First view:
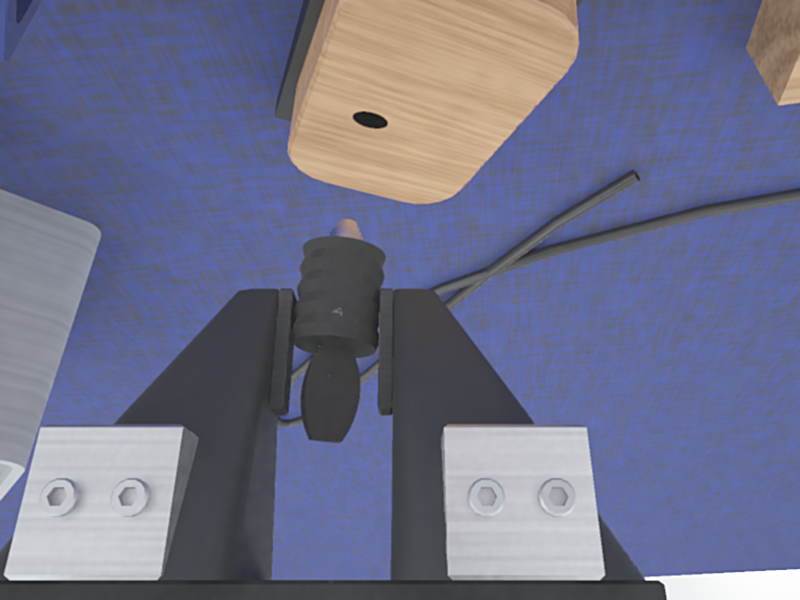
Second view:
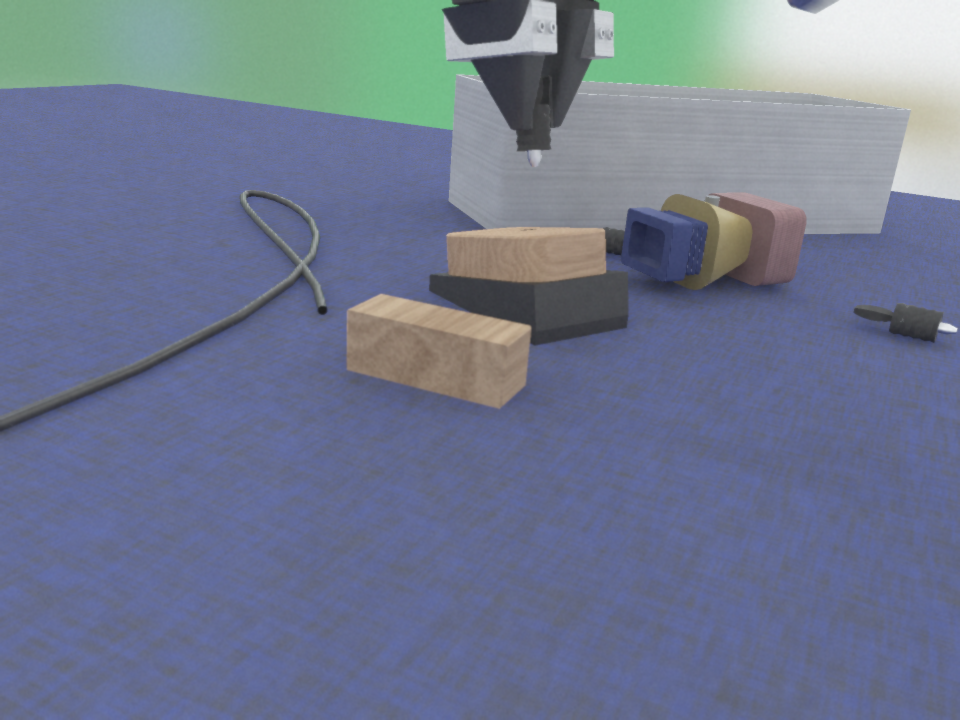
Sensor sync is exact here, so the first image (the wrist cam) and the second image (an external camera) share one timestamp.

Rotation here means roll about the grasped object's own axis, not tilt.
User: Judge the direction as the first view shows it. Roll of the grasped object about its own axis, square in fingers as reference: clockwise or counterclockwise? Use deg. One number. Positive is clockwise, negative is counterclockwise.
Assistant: 20
